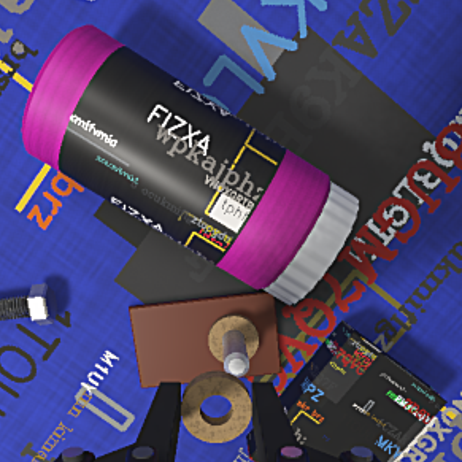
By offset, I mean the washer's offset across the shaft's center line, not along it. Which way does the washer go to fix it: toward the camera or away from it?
Toward the camera, 1.2 mm.
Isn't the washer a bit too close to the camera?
No
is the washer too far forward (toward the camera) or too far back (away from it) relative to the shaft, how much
too far back, 1.2 mm
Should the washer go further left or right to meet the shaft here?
right
